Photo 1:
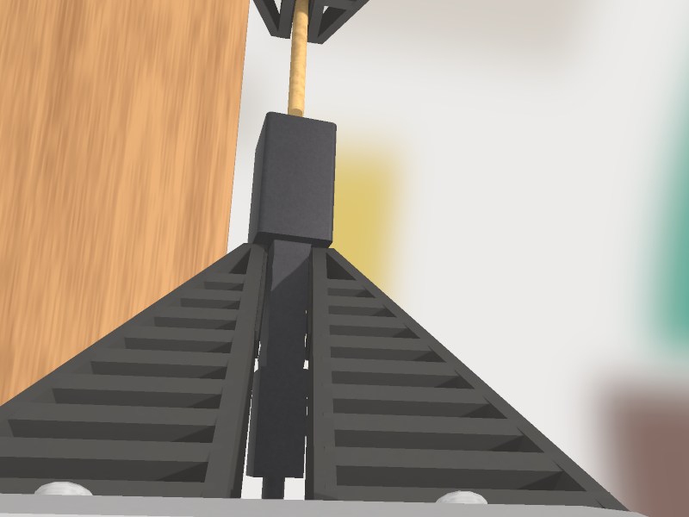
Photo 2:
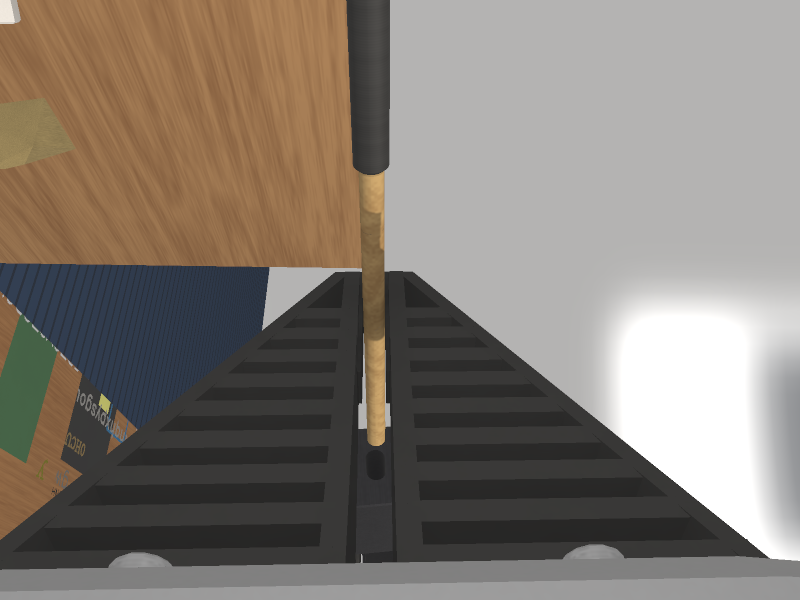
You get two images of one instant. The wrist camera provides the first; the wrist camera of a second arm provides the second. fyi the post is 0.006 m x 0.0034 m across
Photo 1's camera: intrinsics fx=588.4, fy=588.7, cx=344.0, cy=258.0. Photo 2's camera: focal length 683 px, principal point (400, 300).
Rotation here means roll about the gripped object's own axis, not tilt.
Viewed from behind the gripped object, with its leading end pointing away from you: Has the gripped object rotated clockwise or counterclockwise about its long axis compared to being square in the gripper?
clockwise

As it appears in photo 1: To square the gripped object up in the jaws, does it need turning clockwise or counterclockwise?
counterclockwise
